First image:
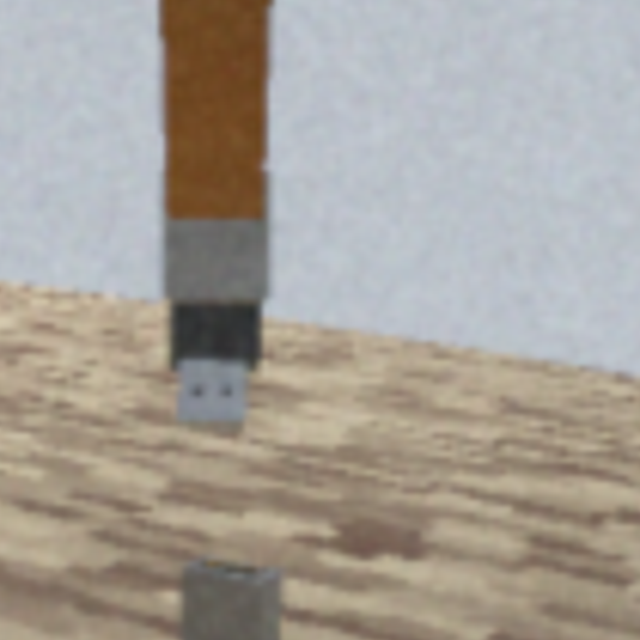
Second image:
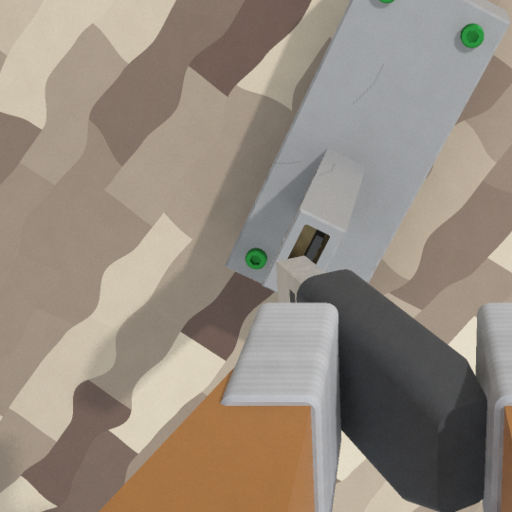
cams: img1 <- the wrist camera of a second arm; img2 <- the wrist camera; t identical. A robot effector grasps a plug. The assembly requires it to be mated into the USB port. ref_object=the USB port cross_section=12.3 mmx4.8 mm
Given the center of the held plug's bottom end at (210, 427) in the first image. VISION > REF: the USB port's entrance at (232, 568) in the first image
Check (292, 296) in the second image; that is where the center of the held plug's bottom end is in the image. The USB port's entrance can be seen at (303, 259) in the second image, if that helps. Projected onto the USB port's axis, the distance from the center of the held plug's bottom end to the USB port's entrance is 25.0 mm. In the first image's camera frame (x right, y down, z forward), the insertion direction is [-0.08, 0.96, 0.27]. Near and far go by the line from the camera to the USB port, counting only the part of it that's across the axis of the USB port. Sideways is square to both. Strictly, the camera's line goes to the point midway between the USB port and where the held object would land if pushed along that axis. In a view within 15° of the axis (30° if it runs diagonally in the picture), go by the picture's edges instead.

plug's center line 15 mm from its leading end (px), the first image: (213, 349)
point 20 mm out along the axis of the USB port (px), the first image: (238, 459)
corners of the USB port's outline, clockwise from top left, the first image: (196, 565), (208, 559), (269, 570), (257, 577)
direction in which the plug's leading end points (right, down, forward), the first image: [0.01, 0.96, -0.28]
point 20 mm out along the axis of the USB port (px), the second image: (281, 312)
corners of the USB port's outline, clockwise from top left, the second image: (305, 223), (330, 235), (300, 293), (275, 282)
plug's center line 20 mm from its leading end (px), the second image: (355, 355)
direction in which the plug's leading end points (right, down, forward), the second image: [-0.50, -0.30, 0.81]
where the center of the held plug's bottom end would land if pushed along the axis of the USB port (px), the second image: (317, 231)
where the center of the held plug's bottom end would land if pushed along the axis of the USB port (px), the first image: (204, 562)
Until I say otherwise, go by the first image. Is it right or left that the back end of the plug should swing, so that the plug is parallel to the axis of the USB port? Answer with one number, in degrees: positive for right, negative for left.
1
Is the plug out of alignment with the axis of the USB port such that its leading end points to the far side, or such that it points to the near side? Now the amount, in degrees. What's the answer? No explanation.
near side, 33°
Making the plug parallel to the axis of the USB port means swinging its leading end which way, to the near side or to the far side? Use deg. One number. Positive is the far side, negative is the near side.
33
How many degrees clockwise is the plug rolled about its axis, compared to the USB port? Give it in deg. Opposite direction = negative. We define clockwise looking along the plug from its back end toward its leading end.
-27
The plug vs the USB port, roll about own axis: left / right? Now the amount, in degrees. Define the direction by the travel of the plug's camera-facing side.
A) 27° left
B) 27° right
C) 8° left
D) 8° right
B
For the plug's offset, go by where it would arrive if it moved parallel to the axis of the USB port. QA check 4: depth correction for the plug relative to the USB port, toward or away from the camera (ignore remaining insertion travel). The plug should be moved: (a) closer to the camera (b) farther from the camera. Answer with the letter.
a
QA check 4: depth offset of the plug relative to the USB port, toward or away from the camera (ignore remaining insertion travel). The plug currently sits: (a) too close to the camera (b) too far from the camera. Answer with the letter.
b
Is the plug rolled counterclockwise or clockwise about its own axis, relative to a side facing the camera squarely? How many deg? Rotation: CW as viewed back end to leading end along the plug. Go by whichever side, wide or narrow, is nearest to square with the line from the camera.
Hard to tell from this view: probably between 34° clockwise and 9° counterclockwise. A closer look or another angle would help.
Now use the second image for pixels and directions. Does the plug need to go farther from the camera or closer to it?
Farther from the camera, by 6 mm.
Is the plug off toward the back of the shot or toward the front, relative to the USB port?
Toward the front
